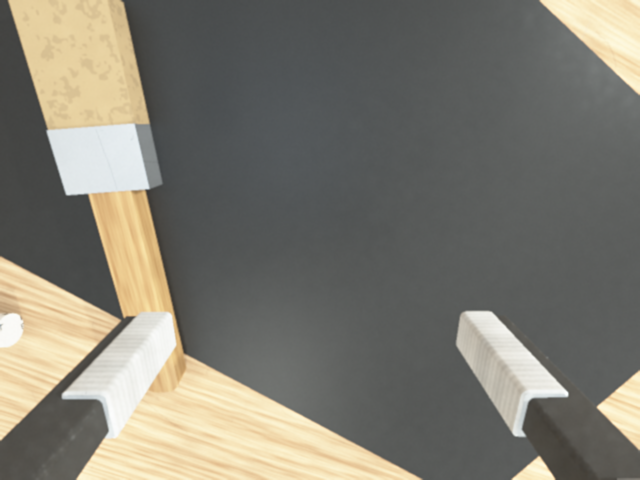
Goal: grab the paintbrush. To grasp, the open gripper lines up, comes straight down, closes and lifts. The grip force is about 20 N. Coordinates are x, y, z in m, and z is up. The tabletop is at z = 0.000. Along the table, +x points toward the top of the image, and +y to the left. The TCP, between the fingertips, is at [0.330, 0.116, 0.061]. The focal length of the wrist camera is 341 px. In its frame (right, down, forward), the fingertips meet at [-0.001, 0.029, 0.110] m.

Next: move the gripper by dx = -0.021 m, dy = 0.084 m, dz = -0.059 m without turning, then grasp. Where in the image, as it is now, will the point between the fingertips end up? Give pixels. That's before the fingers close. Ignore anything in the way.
[149, 301]

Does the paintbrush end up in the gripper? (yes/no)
yes

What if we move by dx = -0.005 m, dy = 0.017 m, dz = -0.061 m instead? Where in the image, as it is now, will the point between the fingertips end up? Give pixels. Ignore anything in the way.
[281, 269]

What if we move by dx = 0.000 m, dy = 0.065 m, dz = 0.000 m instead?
[111, 330]

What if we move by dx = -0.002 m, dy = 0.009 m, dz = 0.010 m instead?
[287, 354]

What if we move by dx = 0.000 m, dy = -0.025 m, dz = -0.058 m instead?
[368, 261]
